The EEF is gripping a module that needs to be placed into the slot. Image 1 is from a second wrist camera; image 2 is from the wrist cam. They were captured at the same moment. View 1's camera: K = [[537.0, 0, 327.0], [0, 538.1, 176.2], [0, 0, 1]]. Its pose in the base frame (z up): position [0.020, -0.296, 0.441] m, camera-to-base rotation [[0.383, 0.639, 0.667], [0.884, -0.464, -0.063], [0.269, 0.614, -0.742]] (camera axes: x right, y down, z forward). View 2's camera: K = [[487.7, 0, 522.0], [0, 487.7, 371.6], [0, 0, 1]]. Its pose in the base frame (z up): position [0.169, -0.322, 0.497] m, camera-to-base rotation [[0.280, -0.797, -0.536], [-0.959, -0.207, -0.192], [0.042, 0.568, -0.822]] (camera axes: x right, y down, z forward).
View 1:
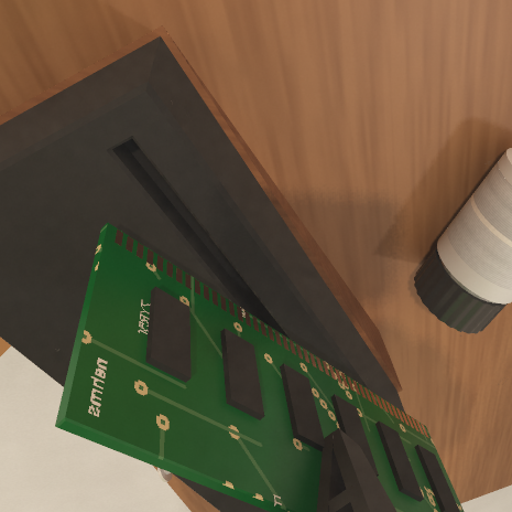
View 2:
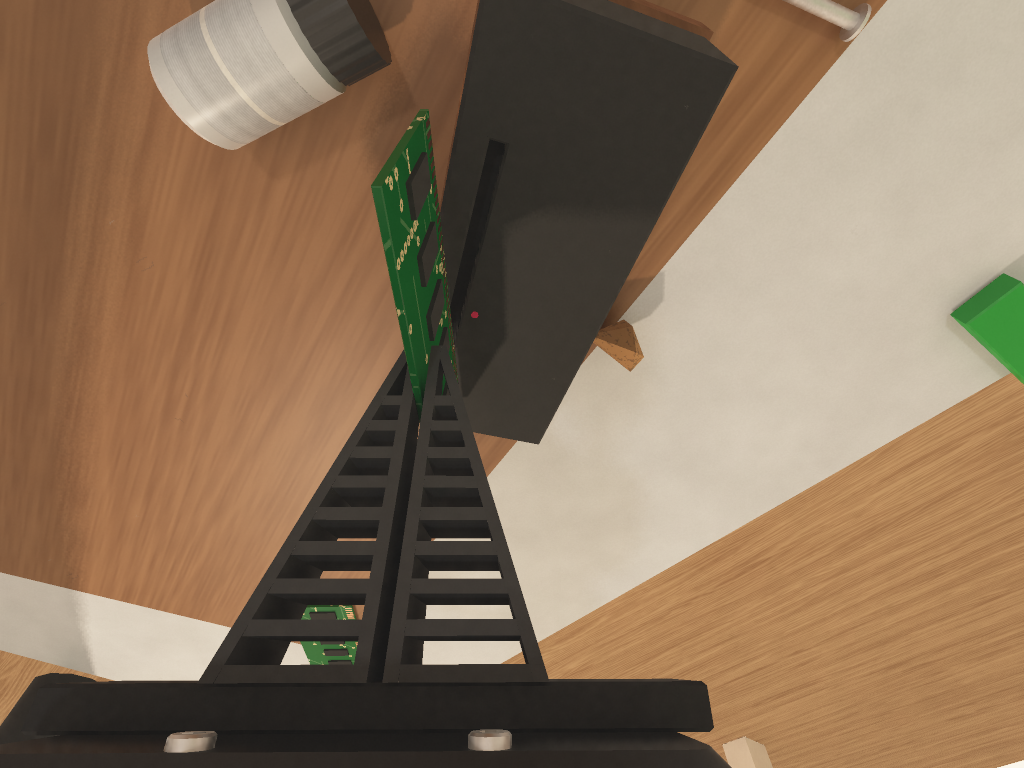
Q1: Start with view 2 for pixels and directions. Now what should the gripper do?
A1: Tilt the module's rear end 2 deg right, pivoting on its leading end. Twist it 16 deg clockwise, as seen from its rear end. Move the module 3.2 mm right and 6.0 mm farther from the camera. Then guide it straight in.
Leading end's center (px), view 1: [297, 347]
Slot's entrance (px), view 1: [266, 324]
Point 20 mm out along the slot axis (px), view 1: [277, 410]
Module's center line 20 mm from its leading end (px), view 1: [318, 435]
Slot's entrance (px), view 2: [456, 310]
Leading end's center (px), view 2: [446, 298]
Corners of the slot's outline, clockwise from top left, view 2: [489, 141], [506, 146], [435, 414], [425, 412]
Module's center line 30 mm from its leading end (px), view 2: [424, 379]
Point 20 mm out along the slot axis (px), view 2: [447, 360]
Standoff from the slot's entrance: 3.6 mm
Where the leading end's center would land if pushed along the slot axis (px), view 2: [447, 290]
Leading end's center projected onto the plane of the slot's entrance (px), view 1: [294, 334]
